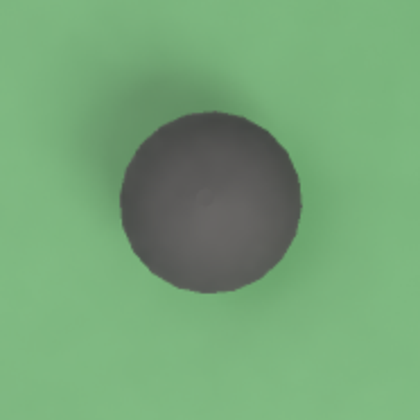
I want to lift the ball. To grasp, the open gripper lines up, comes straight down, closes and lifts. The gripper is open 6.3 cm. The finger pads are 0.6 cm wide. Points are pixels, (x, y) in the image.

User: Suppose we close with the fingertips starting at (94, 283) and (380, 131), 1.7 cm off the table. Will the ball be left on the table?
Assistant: No
